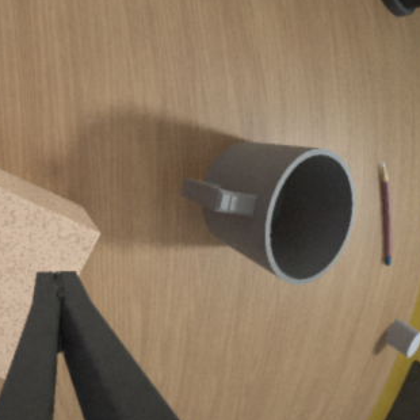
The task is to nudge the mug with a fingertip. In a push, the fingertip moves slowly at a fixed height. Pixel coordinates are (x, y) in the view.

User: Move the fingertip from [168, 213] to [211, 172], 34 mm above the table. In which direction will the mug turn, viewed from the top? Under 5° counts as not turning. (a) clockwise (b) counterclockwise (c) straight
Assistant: a
